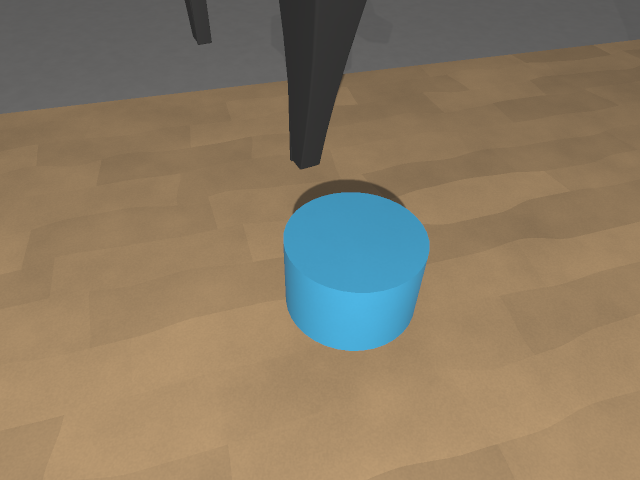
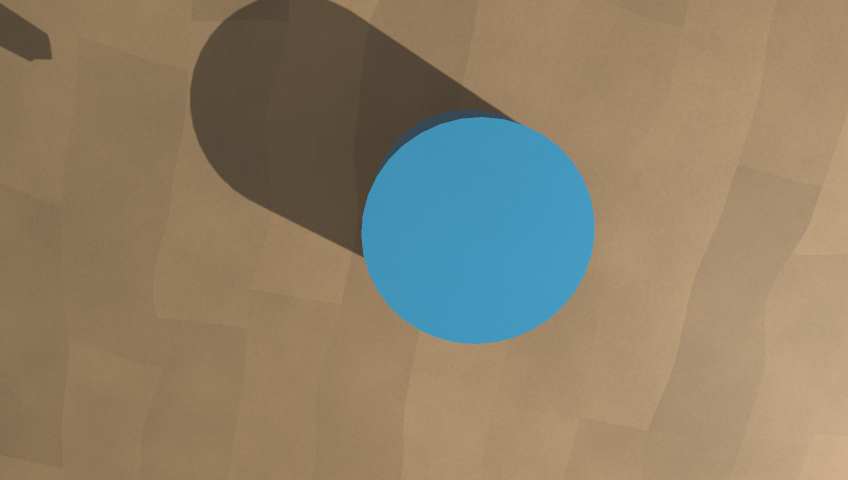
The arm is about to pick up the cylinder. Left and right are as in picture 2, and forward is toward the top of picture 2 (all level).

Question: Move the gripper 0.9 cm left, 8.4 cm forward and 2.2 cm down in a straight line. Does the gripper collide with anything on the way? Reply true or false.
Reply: false
